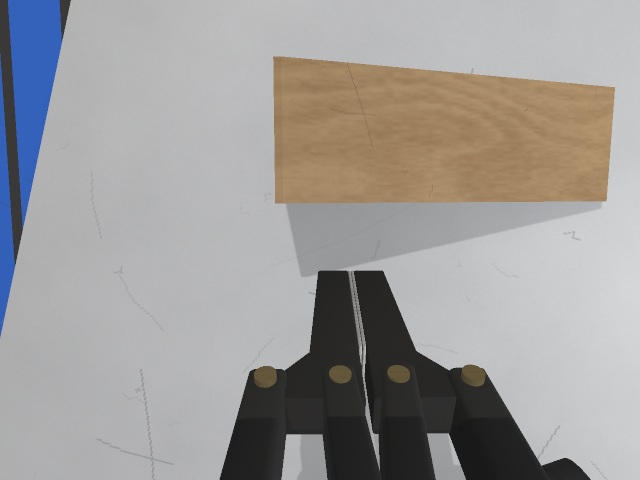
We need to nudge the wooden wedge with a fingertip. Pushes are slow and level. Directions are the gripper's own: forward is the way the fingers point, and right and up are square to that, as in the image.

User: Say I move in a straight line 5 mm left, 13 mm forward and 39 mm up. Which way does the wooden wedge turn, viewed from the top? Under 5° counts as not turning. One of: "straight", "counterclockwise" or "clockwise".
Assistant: clockwise
